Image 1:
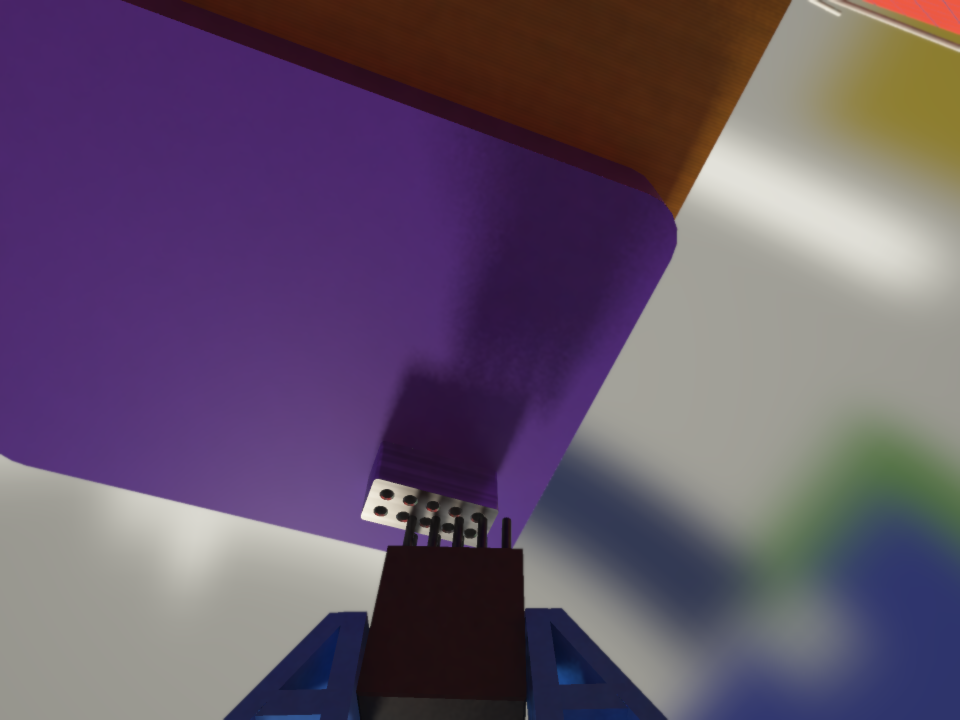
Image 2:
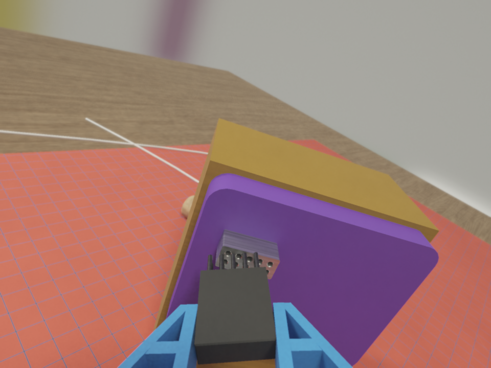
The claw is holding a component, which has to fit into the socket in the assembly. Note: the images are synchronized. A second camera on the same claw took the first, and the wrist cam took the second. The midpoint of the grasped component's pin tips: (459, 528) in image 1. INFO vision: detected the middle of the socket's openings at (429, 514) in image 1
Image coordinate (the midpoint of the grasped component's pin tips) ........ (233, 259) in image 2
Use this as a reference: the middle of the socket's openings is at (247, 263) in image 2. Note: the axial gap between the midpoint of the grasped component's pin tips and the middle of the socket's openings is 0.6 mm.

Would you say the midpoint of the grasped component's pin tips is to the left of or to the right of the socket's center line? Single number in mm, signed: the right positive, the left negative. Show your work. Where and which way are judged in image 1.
Leading end at (459, 528), socket at (429, 514)
Gap along the axis ≈ 0.6 mm
Pushed straight in, it lands at (459, 525)
Its miss has a component of 30.7 px to the right
Scale that way ≈ 6.7 px/mm
Offset = 30.7 / 6.7 = 4.6 mm
=> +4.6

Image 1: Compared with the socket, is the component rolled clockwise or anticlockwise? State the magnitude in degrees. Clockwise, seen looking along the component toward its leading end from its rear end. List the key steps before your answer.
Across its leading end, its midline runs from (408, 527) to (510, 529)
Matched to the socket, that would run from (410, 514) to (507, 542)
So it's rolled about 20° anticlockwise
=> 20° anticlockwise

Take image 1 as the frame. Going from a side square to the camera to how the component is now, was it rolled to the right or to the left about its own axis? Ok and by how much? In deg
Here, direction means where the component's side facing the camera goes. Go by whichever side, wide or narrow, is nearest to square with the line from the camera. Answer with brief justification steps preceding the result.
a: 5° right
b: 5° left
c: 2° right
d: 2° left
Across its leading end, its midline runs from (408, 527) to (510, 529)
Square to the camera, that would run from (408, 524) to (510, 533)
So it's rolled about 5° to the left
=> b

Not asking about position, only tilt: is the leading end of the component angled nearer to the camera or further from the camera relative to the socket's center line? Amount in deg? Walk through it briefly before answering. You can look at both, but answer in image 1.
Leading end at (459, 528)
20 mm back along its center line: (449, 642)
If it were straight, that would be at (456, 648)
The difference has a component of 5.5 px nearer to the camera
At about 5.01 px/mm, that's 5.5 / 5.01 = 1.1 mm
Its rear end leans asin(1.1 / 20) = 3° that way, so its leading end points further from the camera
=> 3° further

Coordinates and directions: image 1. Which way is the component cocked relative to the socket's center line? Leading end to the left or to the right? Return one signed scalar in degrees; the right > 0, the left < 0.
+3

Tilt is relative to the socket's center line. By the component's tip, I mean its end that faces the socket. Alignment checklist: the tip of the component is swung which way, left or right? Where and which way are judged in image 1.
right

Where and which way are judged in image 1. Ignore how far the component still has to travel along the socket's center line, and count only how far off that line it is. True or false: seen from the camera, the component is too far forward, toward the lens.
False

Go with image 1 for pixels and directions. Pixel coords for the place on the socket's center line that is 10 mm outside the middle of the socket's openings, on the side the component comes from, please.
(425, 568)

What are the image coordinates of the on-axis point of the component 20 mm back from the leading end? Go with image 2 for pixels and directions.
(235, 314)

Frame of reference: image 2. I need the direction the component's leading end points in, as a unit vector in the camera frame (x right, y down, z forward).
[-0.07, -0.52, 0.85]

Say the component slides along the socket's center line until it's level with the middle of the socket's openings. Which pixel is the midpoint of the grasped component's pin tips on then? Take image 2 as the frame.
(233, 257)

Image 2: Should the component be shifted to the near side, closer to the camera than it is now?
No

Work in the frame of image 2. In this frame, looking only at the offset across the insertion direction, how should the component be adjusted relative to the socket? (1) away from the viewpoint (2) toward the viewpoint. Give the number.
1
